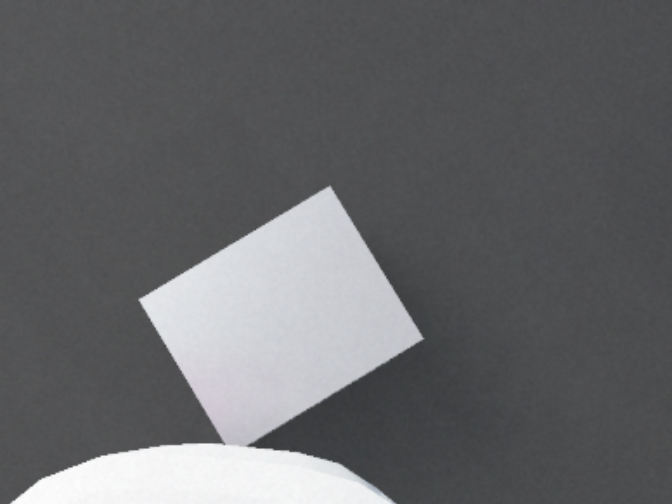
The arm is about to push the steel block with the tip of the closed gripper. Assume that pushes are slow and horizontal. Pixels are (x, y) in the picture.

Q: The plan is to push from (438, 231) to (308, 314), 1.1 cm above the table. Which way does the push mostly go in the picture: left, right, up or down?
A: left

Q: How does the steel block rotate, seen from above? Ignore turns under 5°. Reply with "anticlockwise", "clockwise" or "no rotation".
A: no rotation
